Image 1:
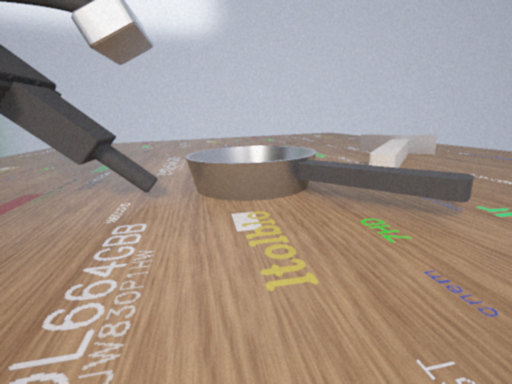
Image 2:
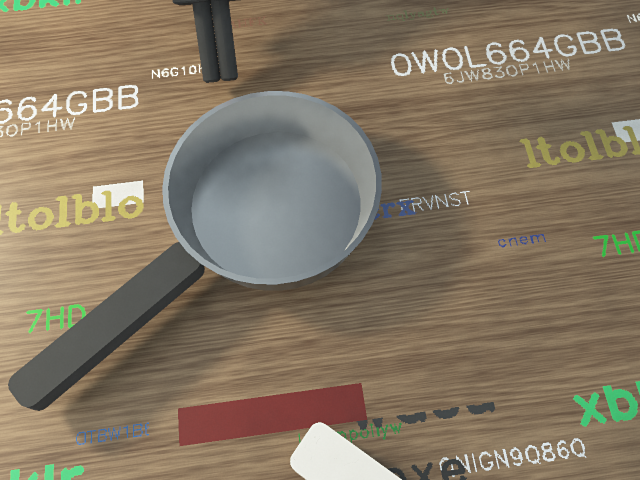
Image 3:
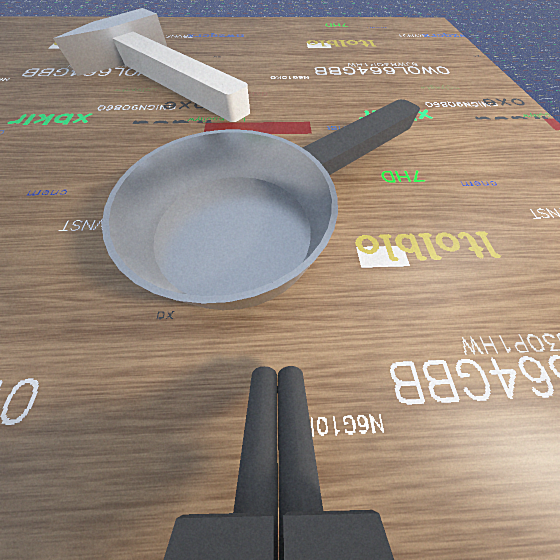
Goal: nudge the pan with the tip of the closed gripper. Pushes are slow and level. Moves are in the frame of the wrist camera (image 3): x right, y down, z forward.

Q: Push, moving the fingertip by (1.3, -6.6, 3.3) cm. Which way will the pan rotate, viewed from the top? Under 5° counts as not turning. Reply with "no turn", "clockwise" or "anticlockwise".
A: anticlockwise

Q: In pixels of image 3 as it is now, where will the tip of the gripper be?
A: (299, 248)
